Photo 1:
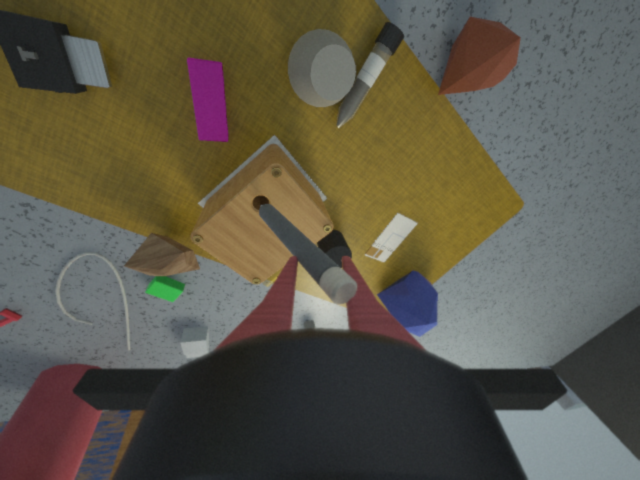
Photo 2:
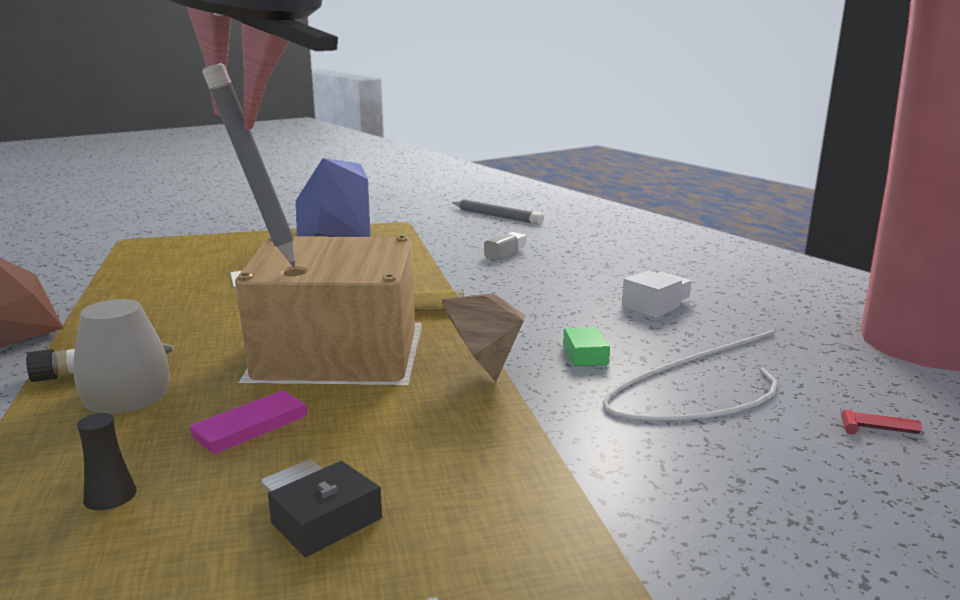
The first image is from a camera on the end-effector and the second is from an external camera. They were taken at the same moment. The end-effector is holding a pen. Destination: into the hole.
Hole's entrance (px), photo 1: (261, 203)
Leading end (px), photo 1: (261, 205)
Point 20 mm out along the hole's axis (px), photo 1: (260, 217)
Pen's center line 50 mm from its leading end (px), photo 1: (288, 234)
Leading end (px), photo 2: (294, 267)
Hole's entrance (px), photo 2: (294, 271)
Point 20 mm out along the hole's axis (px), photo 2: (290, 234)
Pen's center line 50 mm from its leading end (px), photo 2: (256, 173)
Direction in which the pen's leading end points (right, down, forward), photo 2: [0.30, 0.90, 0.31]
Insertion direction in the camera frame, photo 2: [0.00, 0.91, 0.42]
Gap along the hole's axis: 2 mm
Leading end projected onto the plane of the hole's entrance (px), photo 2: (294, 271)
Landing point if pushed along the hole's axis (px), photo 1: (261, 204)
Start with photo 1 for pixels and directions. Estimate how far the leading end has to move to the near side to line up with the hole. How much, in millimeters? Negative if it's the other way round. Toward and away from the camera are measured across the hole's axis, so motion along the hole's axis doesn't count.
0
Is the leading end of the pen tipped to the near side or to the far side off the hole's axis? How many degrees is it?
Far side, 9°
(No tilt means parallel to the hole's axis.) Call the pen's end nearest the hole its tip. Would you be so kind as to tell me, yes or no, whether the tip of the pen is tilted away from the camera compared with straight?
Yes
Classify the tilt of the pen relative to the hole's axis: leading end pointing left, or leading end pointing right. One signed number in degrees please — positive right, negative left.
-16
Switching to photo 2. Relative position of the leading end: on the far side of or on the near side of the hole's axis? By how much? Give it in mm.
0 mm
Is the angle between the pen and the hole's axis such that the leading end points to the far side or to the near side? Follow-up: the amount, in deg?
Near side, 11°
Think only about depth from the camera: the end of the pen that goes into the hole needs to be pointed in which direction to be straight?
Away from the camera
